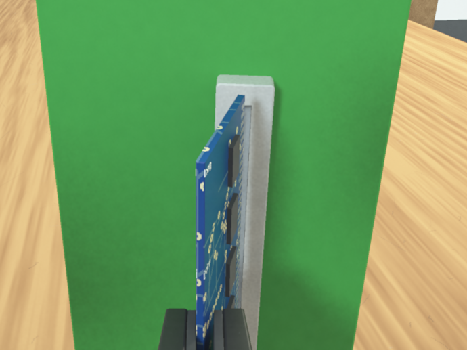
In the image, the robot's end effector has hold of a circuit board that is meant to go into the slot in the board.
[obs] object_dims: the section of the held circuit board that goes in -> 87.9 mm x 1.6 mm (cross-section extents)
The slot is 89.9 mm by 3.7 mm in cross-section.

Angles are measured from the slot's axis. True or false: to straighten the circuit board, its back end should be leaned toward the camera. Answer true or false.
false
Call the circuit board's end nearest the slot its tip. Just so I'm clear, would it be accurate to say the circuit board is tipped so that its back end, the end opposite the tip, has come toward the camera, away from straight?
Yes
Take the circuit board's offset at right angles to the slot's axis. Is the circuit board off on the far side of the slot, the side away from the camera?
No
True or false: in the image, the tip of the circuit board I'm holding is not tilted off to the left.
True
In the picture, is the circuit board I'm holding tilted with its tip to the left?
No
